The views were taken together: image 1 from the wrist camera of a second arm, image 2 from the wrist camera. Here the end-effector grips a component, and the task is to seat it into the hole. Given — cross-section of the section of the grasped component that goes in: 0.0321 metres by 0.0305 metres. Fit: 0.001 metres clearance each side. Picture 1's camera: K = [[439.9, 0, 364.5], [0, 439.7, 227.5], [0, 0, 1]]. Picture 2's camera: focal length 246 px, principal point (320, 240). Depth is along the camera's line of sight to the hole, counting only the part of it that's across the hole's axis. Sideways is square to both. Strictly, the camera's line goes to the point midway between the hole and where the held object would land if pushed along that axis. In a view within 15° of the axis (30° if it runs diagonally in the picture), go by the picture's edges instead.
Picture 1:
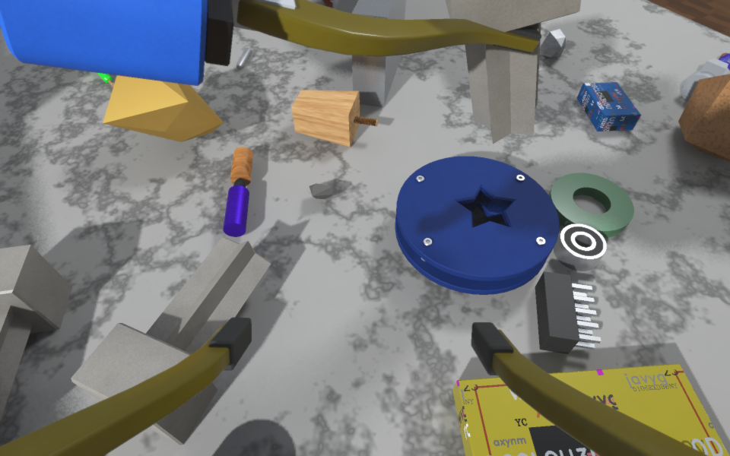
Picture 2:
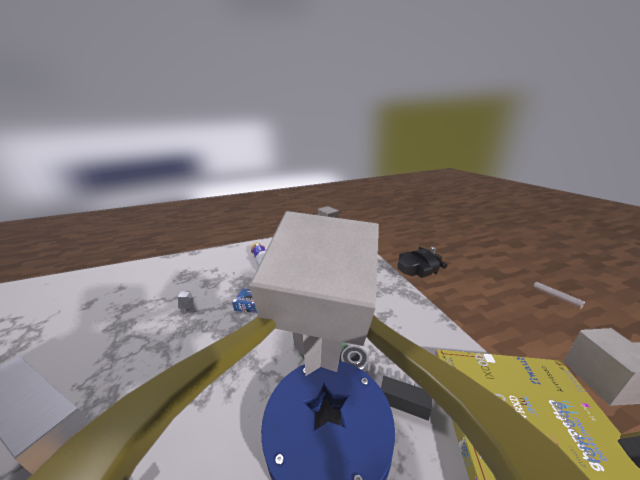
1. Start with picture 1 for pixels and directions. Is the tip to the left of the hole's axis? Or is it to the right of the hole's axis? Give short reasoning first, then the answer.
Tip at (507, 121), hole at (487, 207)
Gap along the axis ≈ 62.9 mm
Pushed straight in, it lands at (482, 203)
Its miss has a component of 5.5 px to the left
Scale that way ≈ 1.65 px/mm
Offset = 5.5 / 1.65 = 3.3 mm
Answer: Left
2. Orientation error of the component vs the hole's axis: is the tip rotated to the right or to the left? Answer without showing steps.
Right
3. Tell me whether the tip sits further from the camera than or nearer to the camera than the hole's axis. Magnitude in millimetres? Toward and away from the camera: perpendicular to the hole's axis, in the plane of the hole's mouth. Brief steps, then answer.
Picture 1: tip at (507, 121), hole at (487, 207)
Picture 2: tip at (318, 352), hole at (327, 406)
Let g be the gap along the axis, d the offset away from picture 1's camera, and s the offset to the right in picture 1
s ≈ -3.3 mm
In picture 1 it looks 44.9 mm out along the axis: 0.69 g + 0.72 d + 0.01 s = 44.9
In picture 2 it looks -3.4 mm across the axis (right is positive): -0.8 d + 0.6 s = -3.4
Solving: g = 63.3 mm, d = 1.8 mm
Answer: Further, 1.8 mm
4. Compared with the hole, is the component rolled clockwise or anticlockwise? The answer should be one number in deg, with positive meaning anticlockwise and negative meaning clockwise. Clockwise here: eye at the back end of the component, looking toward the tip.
1
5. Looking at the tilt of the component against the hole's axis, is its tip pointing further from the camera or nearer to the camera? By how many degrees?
Further, 13°
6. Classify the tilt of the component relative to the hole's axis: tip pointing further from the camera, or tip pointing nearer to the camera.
Further
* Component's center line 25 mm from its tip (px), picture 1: (506, 84)
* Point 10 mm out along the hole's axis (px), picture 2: (326, 398)
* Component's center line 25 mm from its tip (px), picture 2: (319, 335)
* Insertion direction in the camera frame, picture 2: [0.05, 0.90, 0.44]
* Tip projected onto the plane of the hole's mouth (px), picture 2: (322, 408)
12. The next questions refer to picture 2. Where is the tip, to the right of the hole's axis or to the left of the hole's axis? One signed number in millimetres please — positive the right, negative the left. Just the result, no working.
-3.5
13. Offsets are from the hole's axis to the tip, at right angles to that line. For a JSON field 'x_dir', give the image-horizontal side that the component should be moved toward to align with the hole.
right
